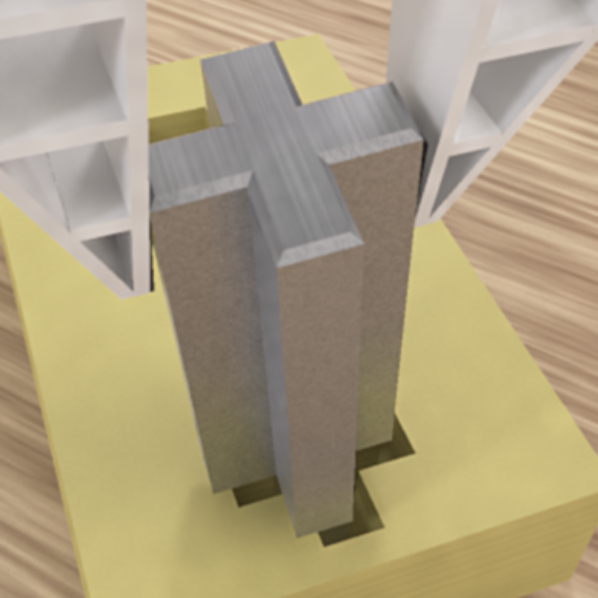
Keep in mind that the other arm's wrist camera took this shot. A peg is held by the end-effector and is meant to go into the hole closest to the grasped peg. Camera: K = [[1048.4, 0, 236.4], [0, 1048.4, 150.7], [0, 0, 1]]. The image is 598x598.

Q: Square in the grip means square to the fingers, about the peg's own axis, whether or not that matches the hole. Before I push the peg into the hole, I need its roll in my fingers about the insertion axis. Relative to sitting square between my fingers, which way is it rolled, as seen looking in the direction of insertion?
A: Clockwise
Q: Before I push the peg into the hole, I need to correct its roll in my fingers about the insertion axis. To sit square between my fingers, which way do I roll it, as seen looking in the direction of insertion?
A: Counterclockwise
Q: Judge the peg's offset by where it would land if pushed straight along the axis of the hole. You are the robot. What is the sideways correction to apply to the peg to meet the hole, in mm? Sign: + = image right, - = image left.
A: +4.3 mm
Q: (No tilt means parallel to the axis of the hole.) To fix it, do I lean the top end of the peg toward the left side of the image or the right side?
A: Right side
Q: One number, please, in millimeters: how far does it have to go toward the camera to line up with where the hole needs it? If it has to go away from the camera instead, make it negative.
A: -2.3 mm
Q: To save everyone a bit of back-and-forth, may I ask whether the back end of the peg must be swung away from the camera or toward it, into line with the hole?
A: Away
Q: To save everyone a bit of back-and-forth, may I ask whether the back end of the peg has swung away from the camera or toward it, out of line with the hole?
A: Toward
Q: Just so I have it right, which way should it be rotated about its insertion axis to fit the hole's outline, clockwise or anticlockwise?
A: Anticlockwise
